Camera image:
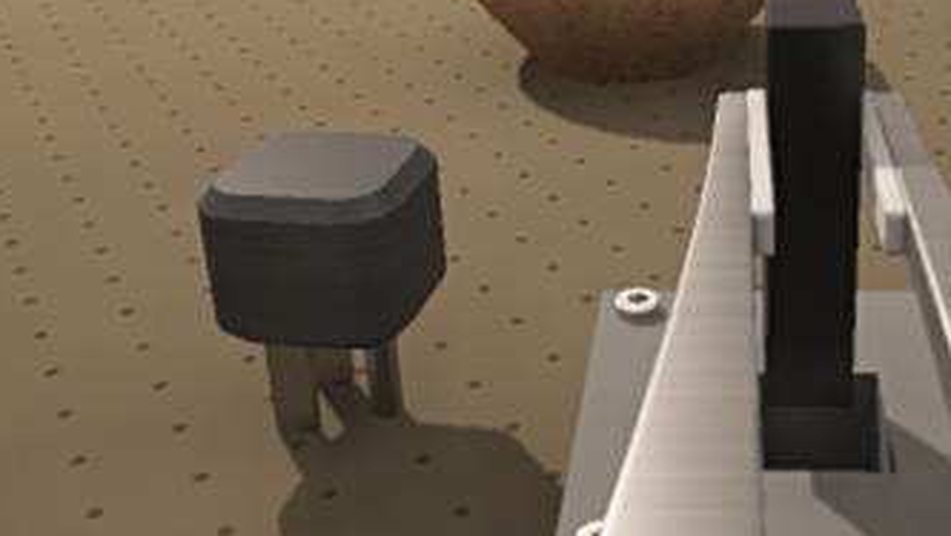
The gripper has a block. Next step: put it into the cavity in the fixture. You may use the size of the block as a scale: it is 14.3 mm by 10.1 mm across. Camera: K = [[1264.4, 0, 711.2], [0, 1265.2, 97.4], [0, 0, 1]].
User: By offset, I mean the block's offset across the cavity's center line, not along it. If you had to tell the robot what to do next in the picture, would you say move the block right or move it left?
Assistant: I'd say move it right.
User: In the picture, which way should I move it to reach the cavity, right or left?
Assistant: right
